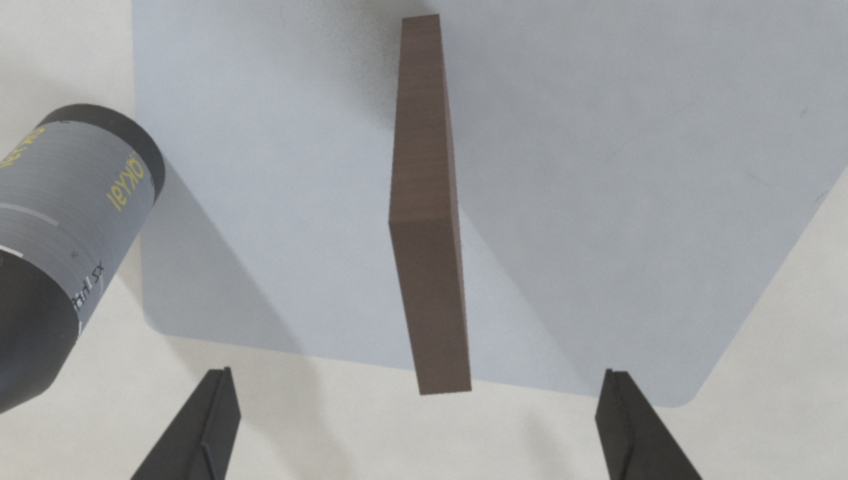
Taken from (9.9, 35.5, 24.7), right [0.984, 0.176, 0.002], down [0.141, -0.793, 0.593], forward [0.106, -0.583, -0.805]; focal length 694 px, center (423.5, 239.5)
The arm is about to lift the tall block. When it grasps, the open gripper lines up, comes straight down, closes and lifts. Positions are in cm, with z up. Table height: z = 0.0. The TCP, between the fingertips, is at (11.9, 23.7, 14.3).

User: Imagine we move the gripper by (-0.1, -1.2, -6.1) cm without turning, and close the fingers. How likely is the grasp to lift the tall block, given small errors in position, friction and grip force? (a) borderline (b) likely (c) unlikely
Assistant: b
